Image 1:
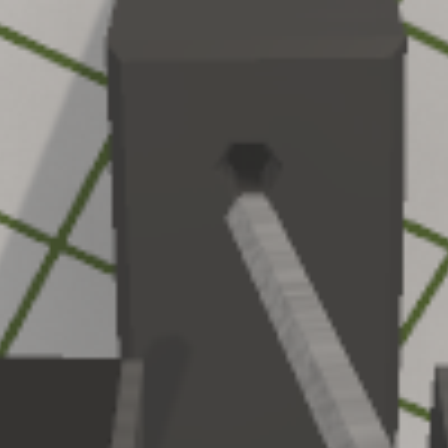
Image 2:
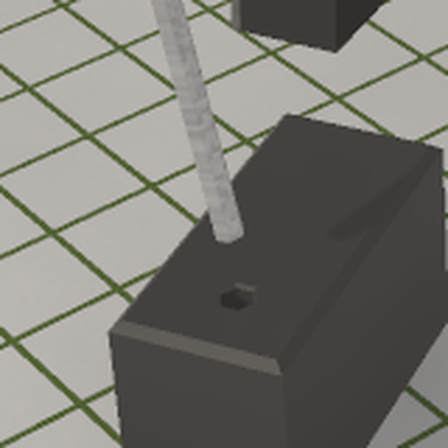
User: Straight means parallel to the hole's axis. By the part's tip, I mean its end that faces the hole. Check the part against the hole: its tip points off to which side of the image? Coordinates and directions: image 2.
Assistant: Right

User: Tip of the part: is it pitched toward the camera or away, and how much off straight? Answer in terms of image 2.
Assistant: Toward, 7.4°

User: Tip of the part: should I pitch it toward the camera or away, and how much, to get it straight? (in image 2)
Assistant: Away, 7.4°

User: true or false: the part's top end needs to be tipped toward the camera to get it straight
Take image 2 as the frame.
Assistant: true
